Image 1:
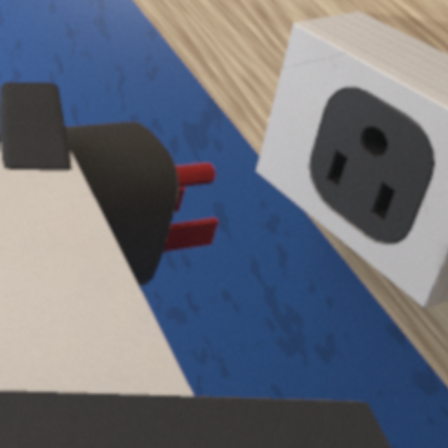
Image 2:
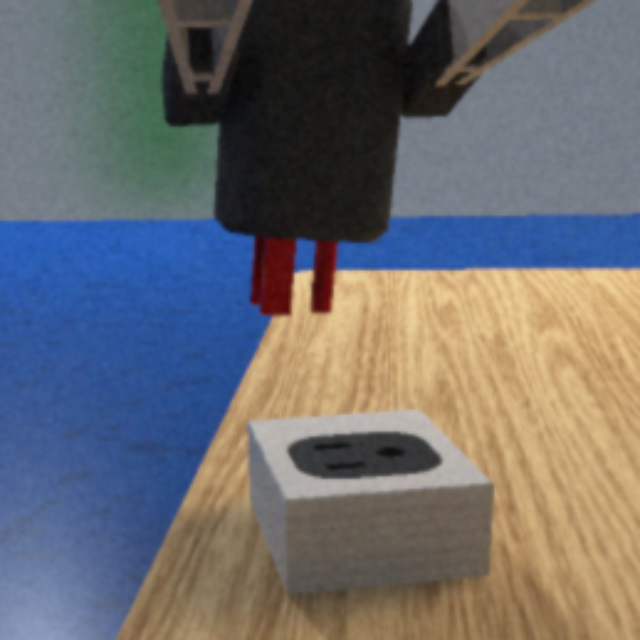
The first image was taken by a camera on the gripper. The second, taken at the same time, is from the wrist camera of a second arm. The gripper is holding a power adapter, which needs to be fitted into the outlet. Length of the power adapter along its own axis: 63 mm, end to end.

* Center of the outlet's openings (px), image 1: (365, 165)
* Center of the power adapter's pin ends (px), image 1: (203, 195)
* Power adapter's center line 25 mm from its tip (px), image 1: (106, 207)
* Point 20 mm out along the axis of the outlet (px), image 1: (290, 184)
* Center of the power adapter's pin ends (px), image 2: (293, 311)
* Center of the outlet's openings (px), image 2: (363, 453)
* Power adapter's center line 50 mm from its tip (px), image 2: (314, 56)
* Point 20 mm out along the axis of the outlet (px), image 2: (363, 360)
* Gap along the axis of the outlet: 27.4 mm
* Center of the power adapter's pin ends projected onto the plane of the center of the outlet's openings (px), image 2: (295, 435)
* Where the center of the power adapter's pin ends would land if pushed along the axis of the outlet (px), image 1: (300, 170)
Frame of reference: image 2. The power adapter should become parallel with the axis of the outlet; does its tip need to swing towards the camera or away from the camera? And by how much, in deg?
Away, 3.0°
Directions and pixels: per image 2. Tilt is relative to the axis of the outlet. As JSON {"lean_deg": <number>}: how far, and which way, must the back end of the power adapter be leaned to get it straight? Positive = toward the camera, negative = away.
{"lean_deg": 3.0}
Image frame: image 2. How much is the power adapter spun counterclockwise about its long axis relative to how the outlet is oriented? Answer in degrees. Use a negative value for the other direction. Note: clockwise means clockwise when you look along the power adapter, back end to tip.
1.0
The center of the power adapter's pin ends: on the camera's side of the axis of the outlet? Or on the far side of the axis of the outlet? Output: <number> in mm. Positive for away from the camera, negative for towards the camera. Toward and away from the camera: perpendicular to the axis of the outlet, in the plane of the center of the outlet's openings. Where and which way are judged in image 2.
12.8
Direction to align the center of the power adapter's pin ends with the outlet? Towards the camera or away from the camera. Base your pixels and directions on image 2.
Towards
